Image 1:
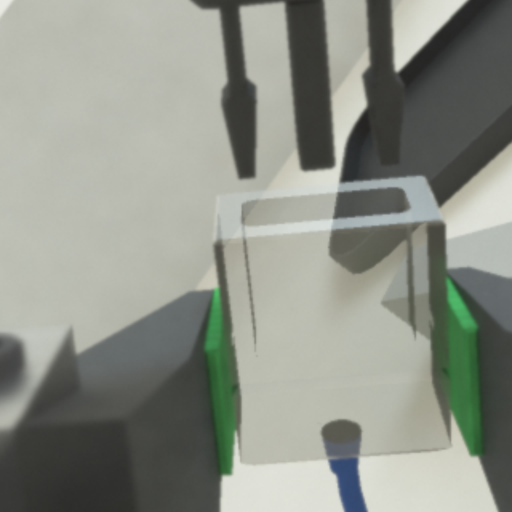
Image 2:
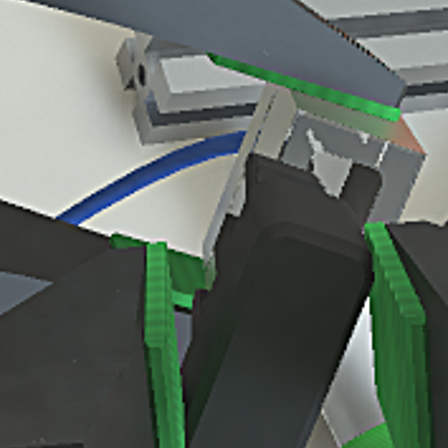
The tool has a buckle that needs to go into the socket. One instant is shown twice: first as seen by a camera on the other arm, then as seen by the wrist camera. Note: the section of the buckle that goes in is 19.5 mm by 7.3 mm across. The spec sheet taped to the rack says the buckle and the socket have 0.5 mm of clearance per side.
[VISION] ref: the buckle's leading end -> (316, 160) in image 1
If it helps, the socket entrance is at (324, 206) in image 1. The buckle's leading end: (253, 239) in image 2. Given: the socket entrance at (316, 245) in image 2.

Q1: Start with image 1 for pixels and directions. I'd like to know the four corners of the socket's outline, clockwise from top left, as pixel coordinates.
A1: (241, 201), (402, 186), (412, 211), (240, 227)

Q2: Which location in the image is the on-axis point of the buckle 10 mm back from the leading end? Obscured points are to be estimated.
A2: (309, 74)

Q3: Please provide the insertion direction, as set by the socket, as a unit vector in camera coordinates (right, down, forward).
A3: [0.11, 0.92, 0.38]

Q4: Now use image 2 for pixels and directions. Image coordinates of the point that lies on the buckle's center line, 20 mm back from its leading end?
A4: (264, 305)

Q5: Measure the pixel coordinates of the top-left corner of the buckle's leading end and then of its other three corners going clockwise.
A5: (249, 150), (316, 173), (256, 325), (190, 303)

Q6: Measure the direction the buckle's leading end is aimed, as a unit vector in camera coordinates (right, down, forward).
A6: [0.04, -0.24, 0.97]

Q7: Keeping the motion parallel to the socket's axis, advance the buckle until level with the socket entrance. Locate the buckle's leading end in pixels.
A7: (248, 214)

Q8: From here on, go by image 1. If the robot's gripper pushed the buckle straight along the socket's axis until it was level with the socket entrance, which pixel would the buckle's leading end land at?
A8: (322, 234)

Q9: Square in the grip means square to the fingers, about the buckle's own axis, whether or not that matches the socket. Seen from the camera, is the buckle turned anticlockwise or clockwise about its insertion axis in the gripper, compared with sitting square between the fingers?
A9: Clockwise

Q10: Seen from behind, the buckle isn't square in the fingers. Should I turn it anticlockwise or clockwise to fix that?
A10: anticlockwise

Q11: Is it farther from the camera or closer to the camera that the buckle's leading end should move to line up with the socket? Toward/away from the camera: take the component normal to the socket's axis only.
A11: Farther

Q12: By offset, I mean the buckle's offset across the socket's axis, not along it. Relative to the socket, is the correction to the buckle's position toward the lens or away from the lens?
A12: Away from the lens

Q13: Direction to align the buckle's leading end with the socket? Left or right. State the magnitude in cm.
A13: 0.0 cm

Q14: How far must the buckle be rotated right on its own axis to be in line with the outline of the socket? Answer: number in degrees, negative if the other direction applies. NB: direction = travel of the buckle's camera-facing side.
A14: 0

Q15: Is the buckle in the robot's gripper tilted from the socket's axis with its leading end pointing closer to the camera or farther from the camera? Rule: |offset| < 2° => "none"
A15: none

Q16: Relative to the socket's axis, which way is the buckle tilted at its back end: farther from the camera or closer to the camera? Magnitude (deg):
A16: 0°
